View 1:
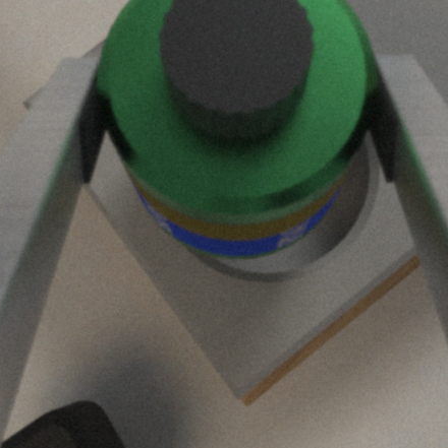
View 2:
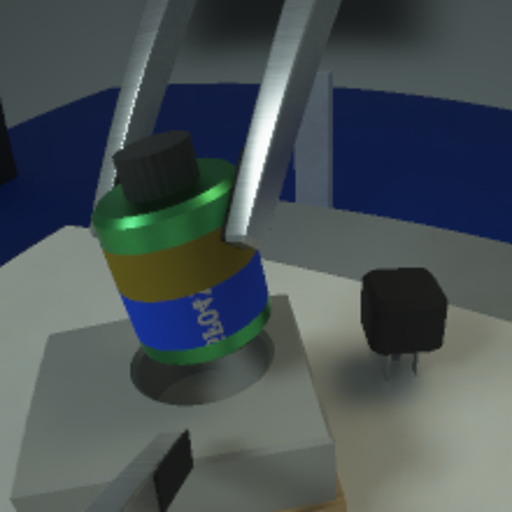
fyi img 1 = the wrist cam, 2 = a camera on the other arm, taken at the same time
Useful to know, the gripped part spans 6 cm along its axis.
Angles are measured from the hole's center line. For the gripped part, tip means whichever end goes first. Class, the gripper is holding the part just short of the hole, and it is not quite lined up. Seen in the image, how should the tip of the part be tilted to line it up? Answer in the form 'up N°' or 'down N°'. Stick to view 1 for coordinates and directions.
up 5°
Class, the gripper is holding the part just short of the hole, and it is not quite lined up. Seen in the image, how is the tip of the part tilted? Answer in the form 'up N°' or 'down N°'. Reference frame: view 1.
down 5°
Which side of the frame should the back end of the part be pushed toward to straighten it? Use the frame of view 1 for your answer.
Left
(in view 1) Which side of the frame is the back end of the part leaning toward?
Right
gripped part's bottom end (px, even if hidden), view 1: (237, 155)
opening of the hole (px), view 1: (265, 167)
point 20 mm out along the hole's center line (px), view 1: (257, 150)
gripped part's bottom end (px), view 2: (206, 325)
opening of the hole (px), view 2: (201, 356)
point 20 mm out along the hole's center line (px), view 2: (191, 304)
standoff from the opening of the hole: 13.5 mm
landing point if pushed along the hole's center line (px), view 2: (212, 360)
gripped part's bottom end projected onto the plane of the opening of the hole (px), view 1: (243, 166)
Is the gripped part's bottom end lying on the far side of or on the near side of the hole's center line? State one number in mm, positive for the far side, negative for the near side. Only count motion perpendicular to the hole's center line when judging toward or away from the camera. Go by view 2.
-3.2
